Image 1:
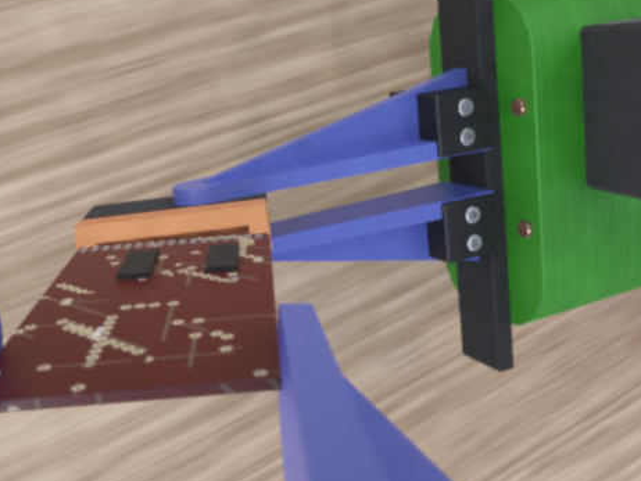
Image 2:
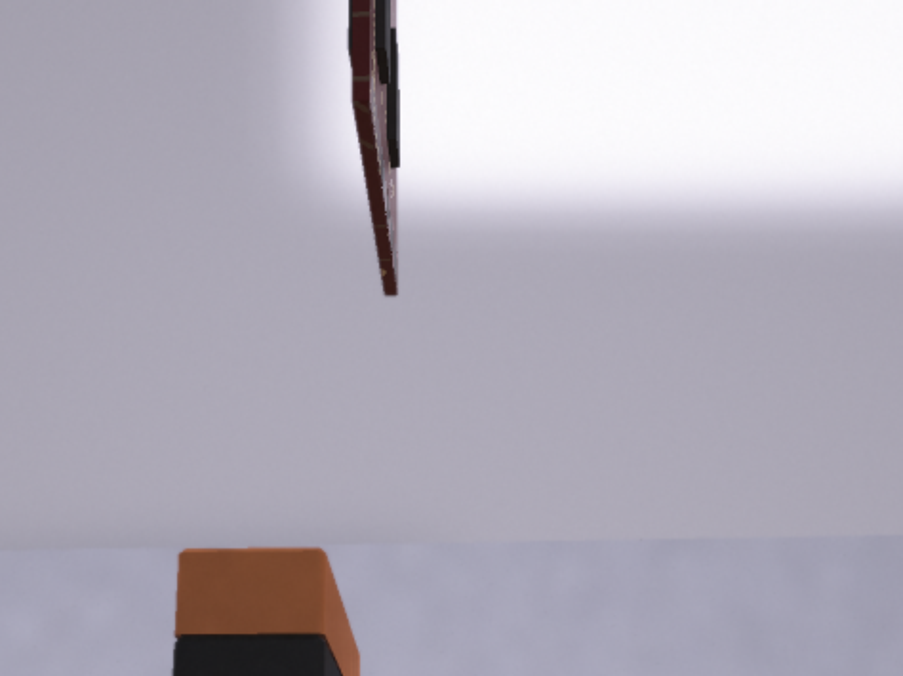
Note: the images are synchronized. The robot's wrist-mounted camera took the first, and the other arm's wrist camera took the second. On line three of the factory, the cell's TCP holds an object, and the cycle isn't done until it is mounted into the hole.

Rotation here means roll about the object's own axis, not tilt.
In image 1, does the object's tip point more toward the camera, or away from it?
Away

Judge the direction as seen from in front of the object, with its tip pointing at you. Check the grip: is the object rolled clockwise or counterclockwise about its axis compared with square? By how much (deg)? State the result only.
Clockwise, 5°

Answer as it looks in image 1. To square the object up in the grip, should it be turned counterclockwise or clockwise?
Clockwise

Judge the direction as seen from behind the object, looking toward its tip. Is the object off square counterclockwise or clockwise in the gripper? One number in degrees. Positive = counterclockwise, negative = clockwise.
+5

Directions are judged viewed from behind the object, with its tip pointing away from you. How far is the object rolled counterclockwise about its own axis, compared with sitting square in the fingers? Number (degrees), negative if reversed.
+5
